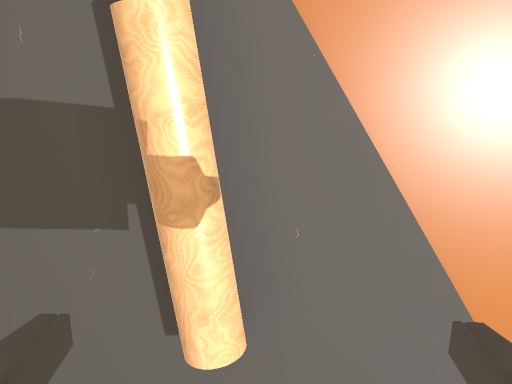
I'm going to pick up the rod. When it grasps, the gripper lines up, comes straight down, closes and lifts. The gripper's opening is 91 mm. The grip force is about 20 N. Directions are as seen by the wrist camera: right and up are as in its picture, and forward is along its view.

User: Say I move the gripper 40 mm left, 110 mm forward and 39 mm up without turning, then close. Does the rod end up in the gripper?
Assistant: Yes
